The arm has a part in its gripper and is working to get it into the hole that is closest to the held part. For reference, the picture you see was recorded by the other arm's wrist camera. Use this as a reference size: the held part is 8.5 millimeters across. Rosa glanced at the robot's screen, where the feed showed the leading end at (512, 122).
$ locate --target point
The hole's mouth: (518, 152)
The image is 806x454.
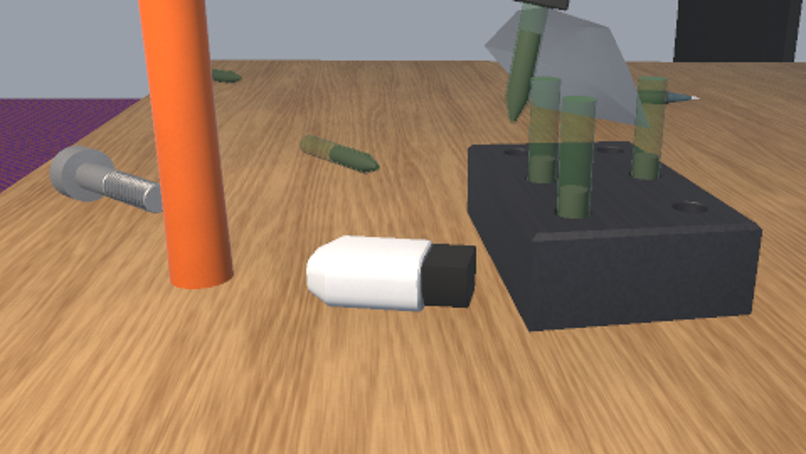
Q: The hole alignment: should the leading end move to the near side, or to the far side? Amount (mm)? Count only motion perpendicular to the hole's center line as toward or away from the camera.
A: Can't tell exactly from this view: probably between 8.0 mm to the near side and 2.0 mm to the far side. I'd look again from closer, or from another side.
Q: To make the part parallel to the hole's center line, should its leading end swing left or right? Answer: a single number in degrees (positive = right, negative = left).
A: 9.9
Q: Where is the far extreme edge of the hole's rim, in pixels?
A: (518, 149)
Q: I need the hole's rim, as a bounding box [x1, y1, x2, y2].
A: [503, 149, 532, 155]
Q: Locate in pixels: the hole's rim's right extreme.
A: (532, 152)
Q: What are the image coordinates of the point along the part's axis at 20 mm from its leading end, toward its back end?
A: (524, 63)
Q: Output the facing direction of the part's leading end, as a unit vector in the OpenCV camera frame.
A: [-0.20, 0.95, 0.25]
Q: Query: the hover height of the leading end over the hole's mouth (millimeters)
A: 9.4
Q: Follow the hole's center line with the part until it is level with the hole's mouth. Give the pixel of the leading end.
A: (511, 150)
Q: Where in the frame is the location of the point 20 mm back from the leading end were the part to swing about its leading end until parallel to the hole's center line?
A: (513, 62)
